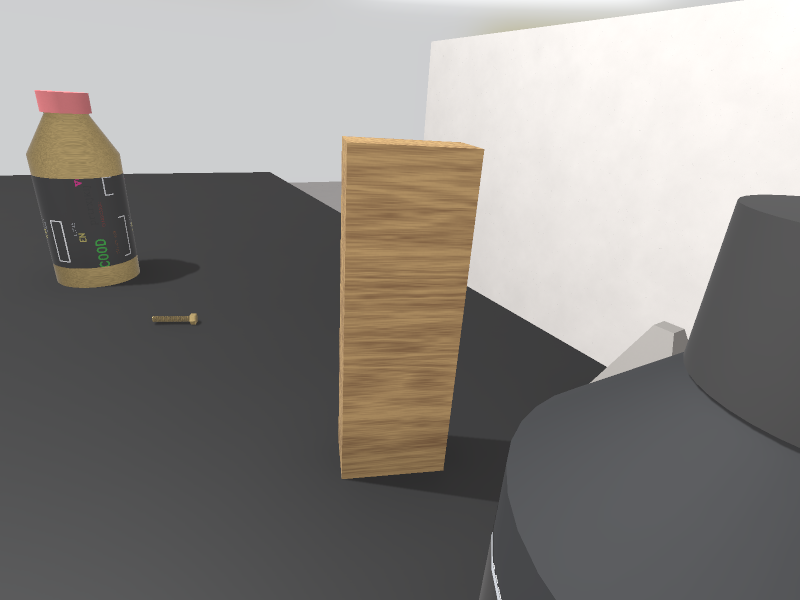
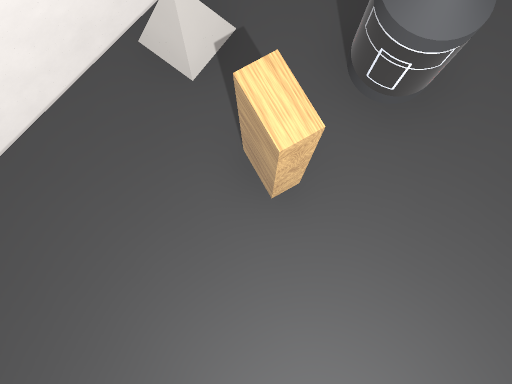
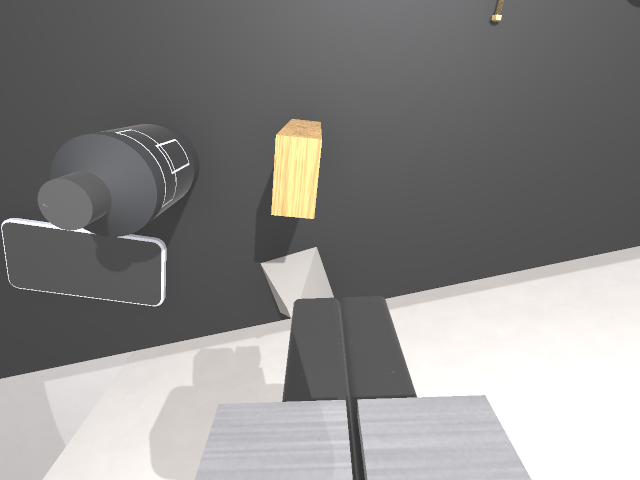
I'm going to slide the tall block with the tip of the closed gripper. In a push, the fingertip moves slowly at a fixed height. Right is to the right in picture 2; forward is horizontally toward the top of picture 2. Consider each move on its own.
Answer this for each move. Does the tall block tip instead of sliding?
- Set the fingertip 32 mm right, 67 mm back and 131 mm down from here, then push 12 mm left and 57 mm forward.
Yes
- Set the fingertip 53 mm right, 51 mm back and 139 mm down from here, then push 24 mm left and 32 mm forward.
Yes
